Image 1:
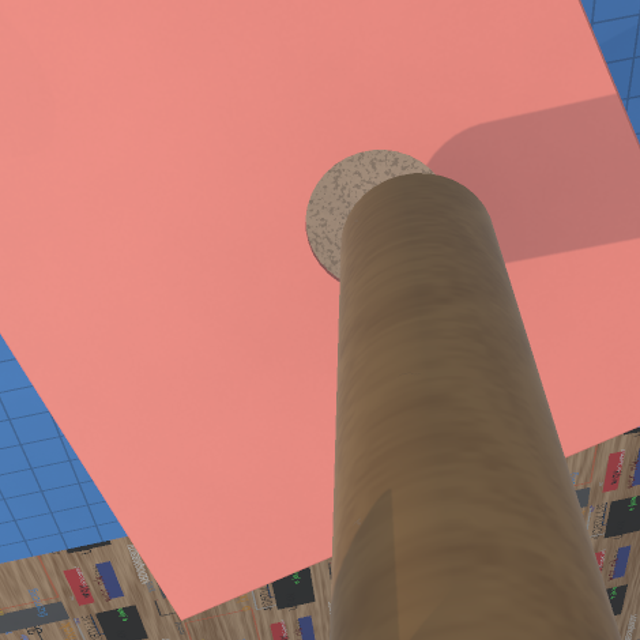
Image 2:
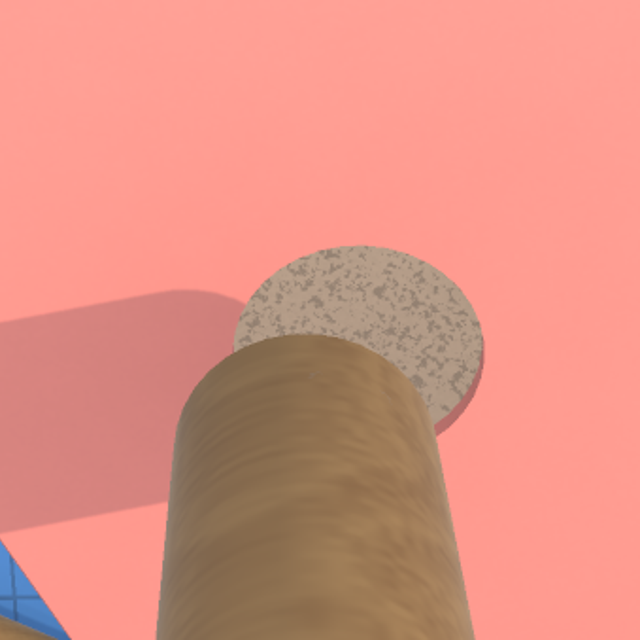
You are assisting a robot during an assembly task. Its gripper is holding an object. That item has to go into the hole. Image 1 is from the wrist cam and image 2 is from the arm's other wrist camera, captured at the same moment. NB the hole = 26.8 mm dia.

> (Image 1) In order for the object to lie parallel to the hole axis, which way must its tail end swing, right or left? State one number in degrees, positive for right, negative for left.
1

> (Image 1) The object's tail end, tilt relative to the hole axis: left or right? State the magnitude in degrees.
Left, 1 degree

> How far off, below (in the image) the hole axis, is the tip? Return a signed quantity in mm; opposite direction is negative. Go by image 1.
-0.1

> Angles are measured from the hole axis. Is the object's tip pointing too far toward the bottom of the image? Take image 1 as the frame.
No

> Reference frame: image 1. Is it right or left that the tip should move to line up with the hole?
Left

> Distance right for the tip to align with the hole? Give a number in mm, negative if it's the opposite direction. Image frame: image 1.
-5.9
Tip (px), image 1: (417, 246)
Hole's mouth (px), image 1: (378, 222)
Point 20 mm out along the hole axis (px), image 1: (383, 252)
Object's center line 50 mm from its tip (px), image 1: (438, 397)
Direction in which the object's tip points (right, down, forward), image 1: [0.05, -0.45, 0.89]
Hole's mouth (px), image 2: (358, 355)
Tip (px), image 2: (305, 455)
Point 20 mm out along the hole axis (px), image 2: (367, 477)
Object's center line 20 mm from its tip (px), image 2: (311, 578)
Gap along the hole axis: 16.5 mm
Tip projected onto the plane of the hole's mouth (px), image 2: (303, 356)
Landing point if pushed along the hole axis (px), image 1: (411, 222)
